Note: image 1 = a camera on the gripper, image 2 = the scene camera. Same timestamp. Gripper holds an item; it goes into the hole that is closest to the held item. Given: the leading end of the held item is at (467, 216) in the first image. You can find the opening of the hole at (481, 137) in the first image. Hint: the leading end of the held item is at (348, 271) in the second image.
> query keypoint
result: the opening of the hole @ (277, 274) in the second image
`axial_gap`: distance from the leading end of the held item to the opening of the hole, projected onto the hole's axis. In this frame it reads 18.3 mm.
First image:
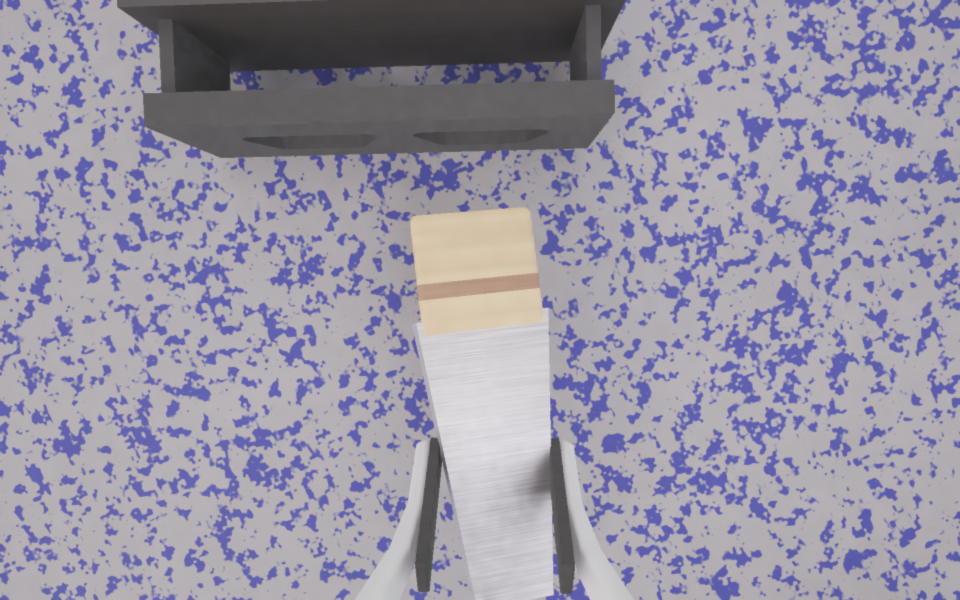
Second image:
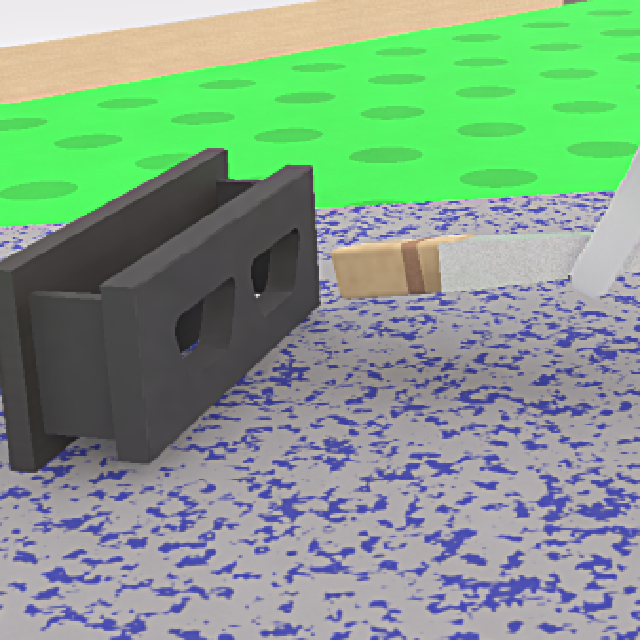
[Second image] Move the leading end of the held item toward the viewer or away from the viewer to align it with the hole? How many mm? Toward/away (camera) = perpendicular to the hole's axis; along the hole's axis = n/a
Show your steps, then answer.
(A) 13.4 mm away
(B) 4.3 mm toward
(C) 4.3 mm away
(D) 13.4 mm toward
The second image: leading end at (348, 271), hole at (277, 274)
The first image: leading end at (467, 216), hole at (481, 137)
Let g be the gap along the axis, d the offset away from the second image's camera, and s the offset downward in the second image
s ≈ -1.4 mm
In the second image it looks 15.5 mm out along the axis: 0.93 g + 0.36 d = 15.5
In the first image it looks -3.7 mm across the axis (right is positive): 0.96 d - 0.29 s = -3.7
Solving: g = 18.3 mm, d = -4.3 mm
Answer: C
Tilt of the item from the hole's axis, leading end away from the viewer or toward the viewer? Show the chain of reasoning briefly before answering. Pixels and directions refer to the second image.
If it were straight, the item would be seen about 72° from end-on
It's seen about 75° from end-on
Its tail end leans 75 - 72 = 3° away from the viewer, so its leading end points toward the viewer
Answer: toward
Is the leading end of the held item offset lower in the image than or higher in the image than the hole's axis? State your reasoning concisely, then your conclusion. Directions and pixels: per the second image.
Leading end at (348, 271), hole at (277, 274)
Gap along the axis ≈ 18.3 mm
Pushed straight in, it lands at (270, 267)
Its miss has a component of 6.5 px toward the top of the picture
Scale that way ≈ 4.48 px/mm
Offset = 6.5 / 4.48 = 1.5 mm
Answer: higher
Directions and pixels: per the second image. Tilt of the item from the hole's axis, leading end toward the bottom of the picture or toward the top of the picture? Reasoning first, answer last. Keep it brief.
Leading end at (348, 271)
50 mm back along its center line: (577, 254)
If it were straight, that would be at (575, 284)
The difference has a component of 30.3 px toward the top of the picture
At about 4.77 px/mm, that's 30.3 / 4.77 = 6.4 mm
Its tail end leans asin(6.4 / 50) = 7° that way, so its leading end points toward the bottom of the picture
Answer: down
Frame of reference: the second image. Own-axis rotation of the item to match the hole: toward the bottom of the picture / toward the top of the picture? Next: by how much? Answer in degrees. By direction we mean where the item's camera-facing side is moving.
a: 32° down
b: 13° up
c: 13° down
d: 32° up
c
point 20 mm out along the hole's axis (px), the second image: (361, 278)
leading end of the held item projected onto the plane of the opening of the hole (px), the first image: (465, 135)
